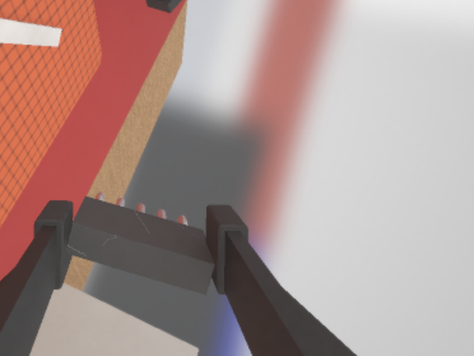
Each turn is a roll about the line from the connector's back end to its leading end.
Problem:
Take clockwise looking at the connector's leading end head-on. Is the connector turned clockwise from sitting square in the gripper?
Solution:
No

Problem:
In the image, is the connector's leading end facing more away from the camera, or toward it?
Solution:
Away

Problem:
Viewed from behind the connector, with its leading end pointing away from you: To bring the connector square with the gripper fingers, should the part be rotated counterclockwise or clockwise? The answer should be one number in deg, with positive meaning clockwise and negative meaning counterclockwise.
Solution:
-14

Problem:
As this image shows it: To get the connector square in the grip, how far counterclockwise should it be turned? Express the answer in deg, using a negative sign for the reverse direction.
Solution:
14
